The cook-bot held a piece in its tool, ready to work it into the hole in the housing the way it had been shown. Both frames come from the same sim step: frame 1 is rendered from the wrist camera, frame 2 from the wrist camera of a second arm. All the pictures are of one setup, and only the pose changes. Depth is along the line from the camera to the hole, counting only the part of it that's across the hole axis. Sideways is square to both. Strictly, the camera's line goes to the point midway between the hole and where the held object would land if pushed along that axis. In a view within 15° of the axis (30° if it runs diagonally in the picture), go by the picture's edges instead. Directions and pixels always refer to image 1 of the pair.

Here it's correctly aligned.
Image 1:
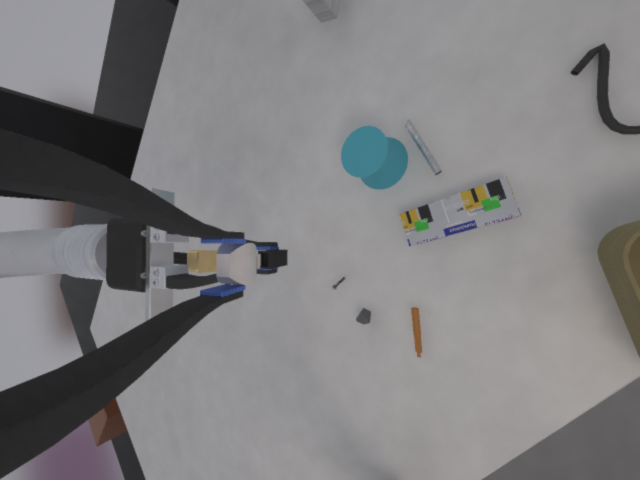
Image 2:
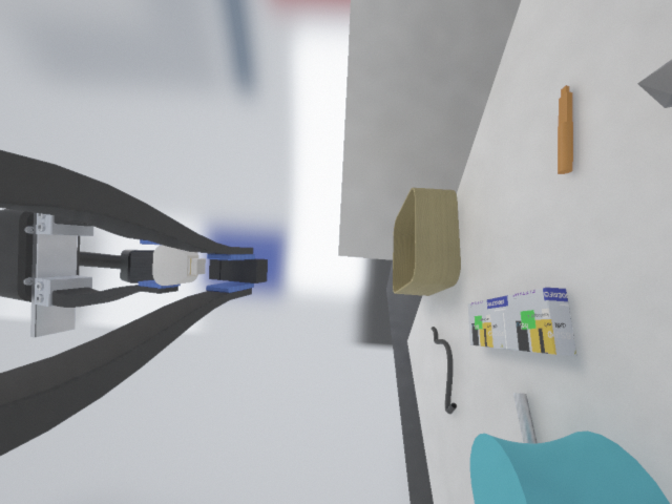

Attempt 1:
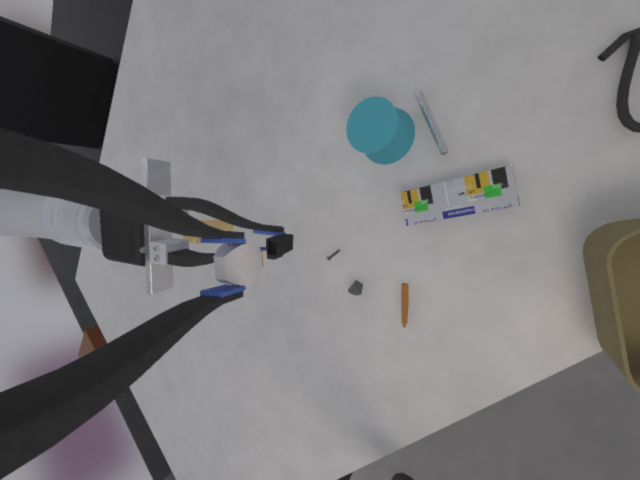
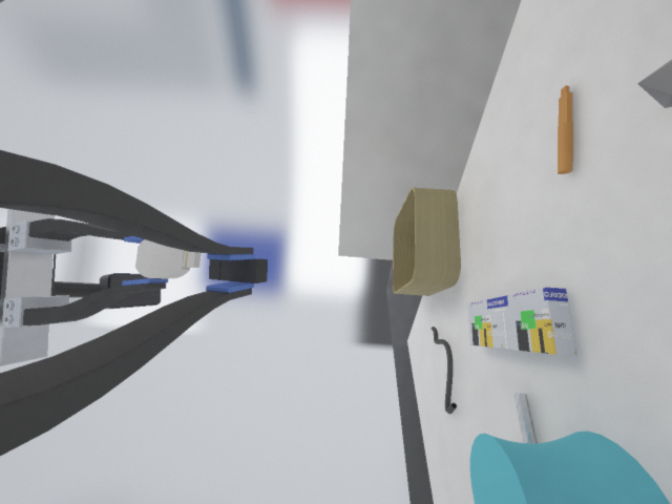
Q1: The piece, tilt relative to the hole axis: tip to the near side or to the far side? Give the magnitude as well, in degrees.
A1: 14° to the near side
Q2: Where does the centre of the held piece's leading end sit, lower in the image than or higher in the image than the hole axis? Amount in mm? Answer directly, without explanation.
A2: 2.9 mm lower
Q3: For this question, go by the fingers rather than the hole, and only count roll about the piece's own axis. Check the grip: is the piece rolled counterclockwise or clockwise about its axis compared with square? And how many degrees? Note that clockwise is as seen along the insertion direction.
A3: 0°
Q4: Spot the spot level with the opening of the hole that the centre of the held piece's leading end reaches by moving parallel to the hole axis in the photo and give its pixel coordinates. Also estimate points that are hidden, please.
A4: [271, 253]
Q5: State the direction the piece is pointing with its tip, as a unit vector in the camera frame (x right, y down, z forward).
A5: [0.48, -0.11, 0.87]
